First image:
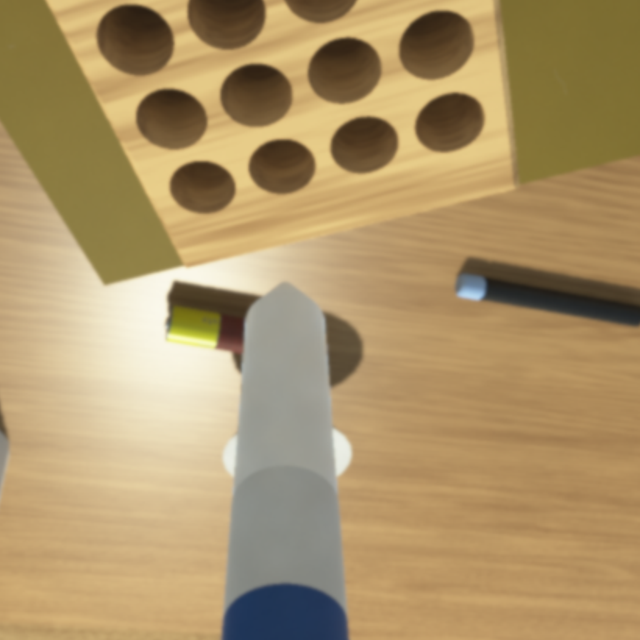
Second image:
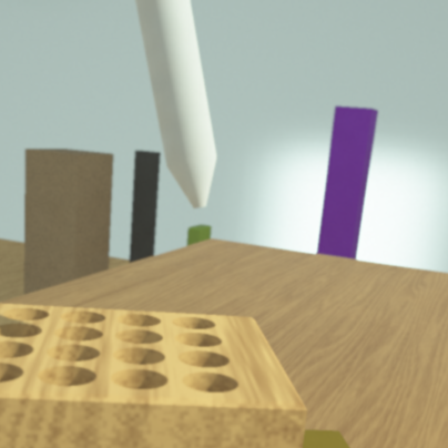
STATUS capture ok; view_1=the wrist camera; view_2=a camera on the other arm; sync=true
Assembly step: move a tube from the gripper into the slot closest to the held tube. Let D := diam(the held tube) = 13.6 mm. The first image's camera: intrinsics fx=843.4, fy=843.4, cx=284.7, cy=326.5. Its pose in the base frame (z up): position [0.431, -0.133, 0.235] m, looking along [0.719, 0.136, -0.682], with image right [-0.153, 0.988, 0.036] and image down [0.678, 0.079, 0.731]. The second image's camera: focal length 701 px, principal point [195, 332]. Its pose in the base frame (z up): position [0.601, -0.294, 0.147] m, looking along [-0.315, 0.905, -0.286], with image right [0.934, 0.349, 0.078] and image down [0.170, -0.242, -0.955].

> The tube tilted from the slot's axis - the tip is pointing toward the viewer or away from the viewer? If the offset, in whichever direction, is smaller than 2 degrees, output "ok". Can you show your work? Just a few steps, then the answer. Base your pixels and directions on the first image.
If it were straight, the tube would be seen about 44° from end-on
It's seen about 30° from end-on
Its tail end leans 44 - 30 = 14° toward the viewer, so its tip points away from the viewer
Answer: away
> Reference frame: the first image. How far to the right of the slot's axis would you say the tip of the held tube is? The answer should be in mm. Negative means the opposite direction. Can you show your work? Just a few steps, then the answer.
Tip at [285, 289], slot at [282, 167]
Gap along the axis ≈ 43.3 mm
Pushed straight in, it lands at [278, 150]
Its miss has a component of 3.1 px to the left
Scale that way ≈ 4.56 px/mm
Offset = 3.1 / 4.56 = 0.7 mm
Answer: -0.7
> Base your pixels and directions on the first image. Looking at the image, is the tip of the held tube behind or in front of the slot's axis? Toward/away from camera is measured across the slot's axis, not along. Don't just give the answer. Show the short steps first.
The first image: tip at [285, 289], slot at [282, 167]
The second image: tip at [199, 207], slot at [203, 358]
Let g be the gap along the axis, d the offset away from the first image's camera, and s the offset to the right in the first image
s ≈ -0.7 mm
In the first image it looks 21.9 mm out along the axis: 0.59 g + 0.81 d = 21.9
In the second image it looks 41.0 mm out along the axis: 0.95 g - 0.04 d + 0.32 s = 41.0
Solving: g = 43.2 mm, d = -4.4 mm
Answer: in front
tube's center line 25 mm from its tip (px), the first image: [285, 368]
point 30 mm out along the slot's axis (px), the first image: [287, 258]
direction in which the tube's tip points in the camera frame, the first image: [0.00, -0.53, 0.85]
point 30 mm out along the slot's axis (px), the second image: [212, 256]
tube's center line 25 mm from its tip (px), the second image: [182, 112]
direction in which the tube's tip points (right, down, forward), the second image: [0.18, 0.95, 0.26]
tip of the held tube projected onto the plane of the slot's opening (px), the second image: [187, 357]
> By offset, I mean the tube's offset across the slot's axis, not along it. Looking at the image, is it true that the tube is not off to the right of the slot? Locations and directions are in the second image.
Yes
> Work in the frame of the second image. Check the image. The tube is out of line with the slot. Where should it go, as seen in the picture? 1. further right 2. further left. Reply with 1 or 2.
1
